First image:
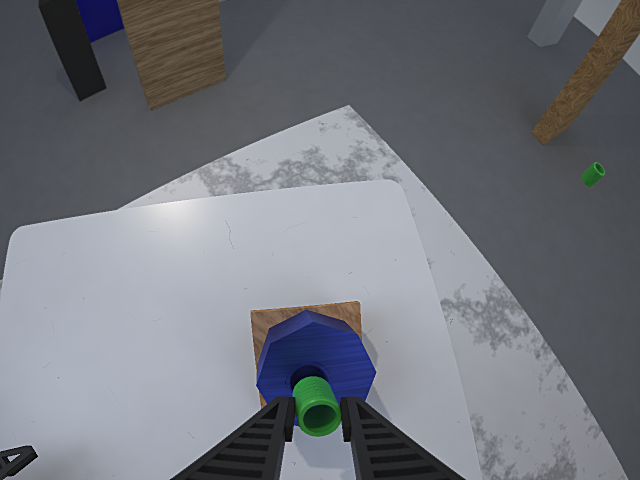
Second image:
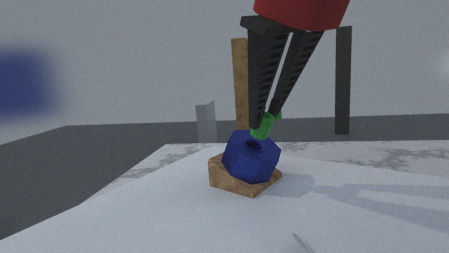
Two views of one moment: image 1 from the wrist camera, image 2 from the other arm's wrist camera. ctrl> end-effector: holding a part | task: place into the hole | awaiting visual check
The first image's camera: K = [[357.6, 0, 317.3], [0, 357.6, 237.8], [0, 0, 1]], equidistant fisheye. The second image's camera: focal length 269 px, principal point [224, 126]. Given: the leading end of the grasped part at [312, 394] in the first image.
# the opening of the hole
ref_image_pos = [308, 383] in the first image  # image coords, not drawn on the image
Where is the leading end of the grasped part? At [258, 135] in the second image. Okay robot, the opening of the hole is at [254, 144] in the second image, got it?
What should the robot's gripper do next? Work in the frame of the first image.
It's lined up and straight, so push it straight in.
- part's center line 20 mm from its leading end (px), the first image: [319, 416]
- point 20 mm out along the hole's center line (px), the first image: [315, 403]
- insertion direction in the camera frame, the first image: [-0.15, 0.00, 0.99]
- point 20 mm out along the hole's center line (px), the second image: [261, 127]
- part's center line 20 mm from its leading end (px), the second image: [265, 116]
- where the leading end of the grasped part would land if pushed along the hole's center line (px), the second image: [254, 144]
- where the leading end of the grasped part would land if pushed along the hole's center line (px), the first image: [308, 383]
